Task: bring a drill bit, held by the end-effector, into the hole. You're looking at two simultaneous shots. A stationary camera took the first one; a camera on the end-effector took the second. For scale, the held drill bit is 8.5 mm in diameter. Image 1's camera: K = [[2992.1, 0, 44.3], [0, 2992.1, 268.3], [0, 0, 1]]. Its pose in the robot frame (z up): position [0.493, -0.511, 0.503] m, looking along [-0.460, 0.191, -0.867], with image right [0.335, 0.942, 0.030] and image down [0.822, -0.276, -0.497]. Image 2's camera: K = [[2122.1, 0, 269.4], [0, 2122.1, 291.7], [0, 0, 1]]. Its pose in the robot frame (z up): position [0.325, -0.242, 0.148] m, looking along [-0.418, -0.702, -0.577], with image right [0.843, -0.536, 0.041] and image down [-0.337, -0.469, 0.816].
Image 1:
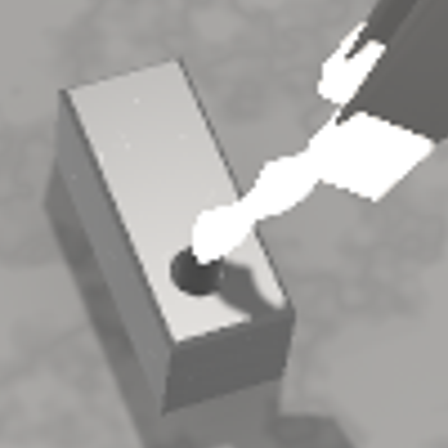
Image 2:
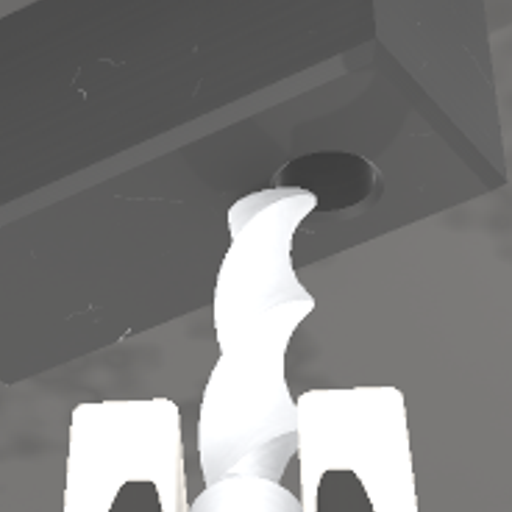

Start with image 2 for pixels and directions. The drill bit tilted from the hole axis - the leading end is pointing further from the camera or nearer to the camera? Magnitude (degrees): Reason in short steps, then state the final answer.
If it were straight, the drill bit would be seen about 53° from end-on
It's seen about 24° from end-on
Its rear end leans 53 - 24 = 29° nearer to the camera, so its leading end points further from the camera
Answer: Further, 29°
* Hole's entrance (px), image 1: (198, 271)
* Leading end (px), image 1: (201, 242)
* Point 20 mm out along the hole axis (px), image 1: (207, 215)
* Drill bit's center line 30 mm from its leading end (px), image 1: (293, 174)
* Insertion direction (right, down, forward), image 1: [-0.03, 0.50, 0.87]
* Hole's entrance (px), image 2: (326, 188)
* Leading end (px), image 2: (272, 208)
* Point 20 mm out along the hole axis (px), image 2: (339, 366)
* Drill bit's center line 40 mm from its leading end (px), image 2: (255, 422)
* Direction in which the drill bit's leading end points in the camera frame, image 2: [0.03, -0.45, 0.89]
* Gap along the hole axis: 1.7 mm
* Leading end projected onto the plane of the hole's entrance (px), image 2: (271, 193)
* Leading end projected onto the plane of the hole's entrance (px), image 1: (201, 247)
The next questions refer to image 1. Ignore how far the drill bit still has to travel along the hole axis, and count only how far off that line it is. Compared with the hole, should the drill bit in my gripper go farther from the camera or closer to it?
It should go closer to the camera.
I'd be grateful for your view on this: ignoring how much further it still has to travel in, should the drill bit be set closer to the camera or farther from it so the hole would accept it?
closer
